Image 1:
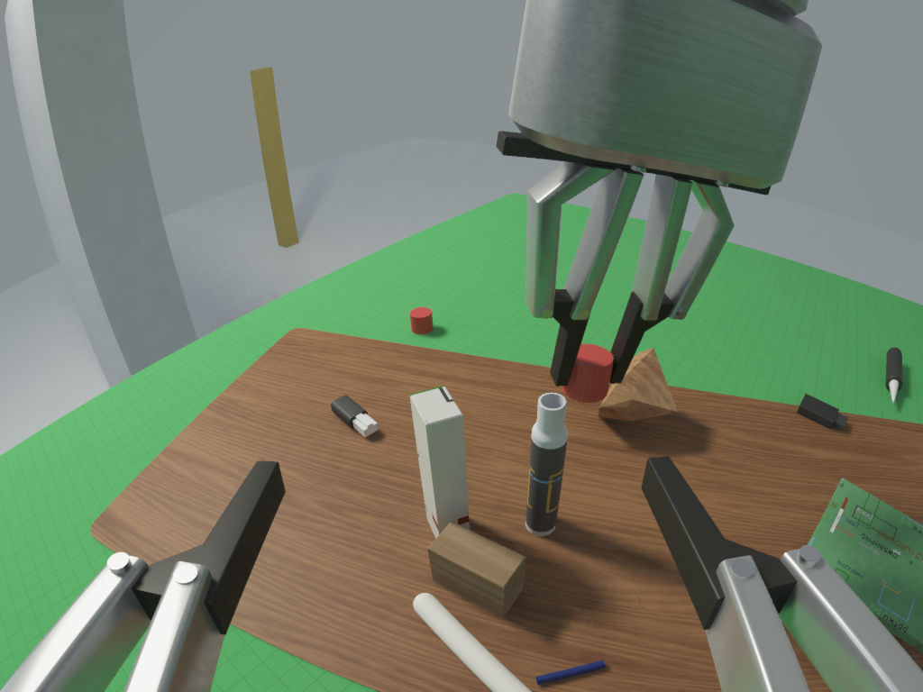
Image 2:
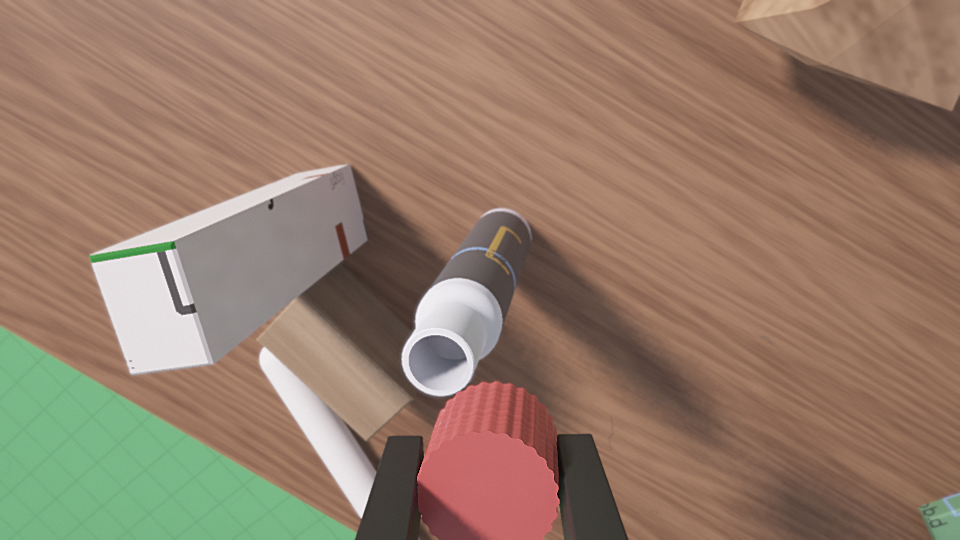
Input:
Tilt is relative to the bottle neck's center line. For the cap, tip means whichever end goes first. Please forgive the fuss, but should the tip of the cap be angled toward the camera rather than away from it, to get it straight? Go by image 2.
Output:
Yes
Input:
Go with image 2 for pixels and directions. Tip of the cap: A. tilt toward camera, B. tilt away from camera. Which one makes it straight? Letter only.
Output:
A
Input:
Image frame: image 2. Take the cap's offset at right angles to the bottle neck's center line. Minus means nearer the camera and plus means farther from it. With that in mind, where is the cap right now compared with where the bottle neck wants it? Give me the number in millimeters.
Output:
+4.0 mm
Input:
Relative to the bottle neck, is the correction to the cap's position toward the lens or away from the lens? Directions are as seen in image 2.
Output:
Toward the lens
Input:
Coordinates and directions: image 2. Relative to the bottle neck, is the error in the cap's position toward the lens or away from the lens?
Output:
Away from the lens
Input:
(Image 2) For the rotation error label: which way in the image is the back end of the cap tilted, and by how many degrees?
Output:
Right, 2°
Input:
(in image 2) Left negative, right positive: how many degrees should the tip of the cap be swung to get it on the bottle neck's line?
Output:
2°
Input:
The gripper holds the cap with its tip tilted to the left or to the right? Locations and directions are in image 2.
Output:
The tip is tilted to the left.
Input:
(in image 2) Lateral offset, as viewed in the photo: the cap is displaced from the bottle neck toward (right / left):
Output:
Right
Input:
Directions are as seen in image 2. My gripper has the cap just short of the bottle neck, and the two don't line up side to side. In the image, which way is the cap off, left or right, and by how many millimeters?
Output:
Right, 14.0 mm
